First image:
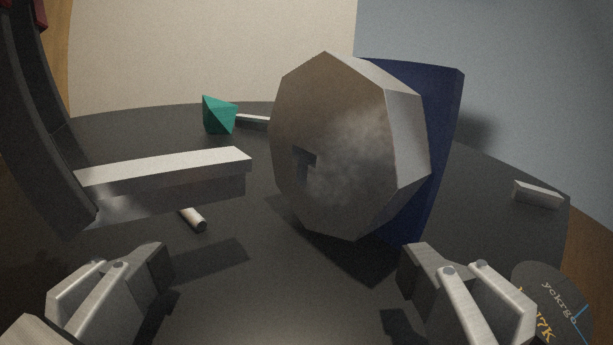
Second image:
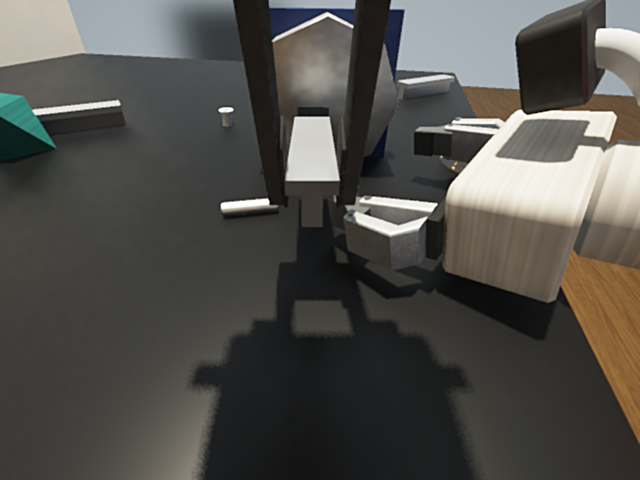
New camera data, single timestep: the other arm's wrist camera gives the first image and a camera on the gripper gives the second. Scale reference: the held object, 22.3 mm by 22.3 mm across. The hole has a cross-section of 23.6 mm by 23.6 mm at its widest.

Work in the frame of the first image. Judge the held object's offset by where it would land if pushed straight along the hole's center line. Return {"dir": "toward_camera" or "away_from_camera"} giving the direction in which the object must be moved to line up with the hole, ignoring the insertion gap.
{"dir": "away_from_camera"}
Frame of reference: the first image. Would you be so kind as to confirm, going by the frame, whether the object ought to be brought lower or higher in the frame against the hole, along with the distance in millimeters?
Lower, 4.1 mm
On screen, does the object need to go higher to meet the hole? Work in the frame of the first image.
No
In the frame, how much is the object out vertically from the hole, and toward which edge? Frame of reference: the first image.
4.1 mm, toward the top edge
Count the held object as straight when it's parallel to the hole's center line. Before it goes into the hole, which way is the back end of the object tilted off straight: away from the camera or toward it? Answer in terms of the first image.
The back end is tilted 1.8° toward the camera.
